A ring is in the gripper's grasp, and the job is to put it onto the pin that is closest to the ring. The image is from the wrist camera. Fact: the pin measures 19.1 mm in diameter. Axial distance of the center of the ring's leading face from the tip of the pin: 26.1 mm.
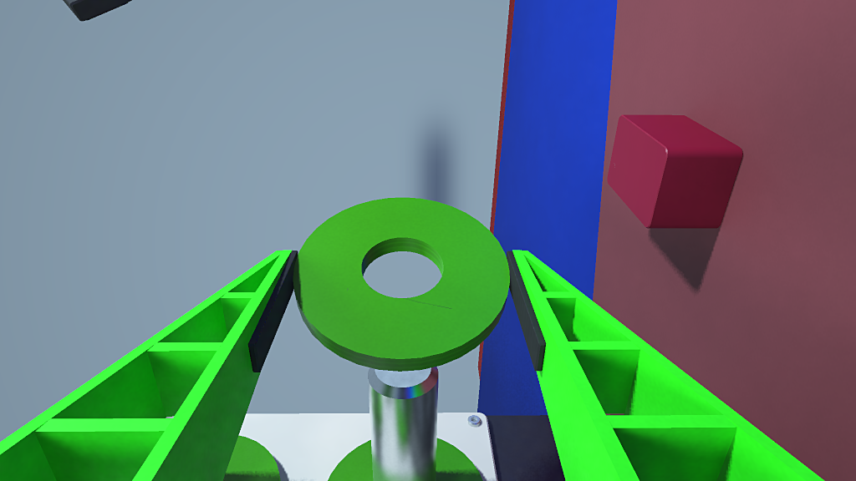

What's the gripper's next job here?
Tilt the ring's tail end 18° away from the viewer, pivoting on its leading end. Shift the ring 1.9 mm toward the viewer. Then guide it straight on.
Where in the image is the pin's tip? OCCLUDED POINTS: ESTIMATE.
(403, 367)
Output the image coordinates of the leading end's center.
(402, 279)
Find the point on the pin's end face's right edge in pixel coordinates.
(431, 367)
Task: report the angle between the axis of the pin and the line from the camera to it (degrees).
50
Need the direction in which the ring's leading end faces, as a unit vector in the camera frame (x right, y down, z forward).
[-0.03, 0.71, 0.70]
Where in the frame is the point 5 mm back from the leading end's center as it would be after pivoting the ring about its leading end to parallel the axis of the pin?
(402, 262)
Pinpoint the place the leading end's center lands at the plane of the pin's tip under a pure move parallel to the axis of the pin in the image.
(403, 363)
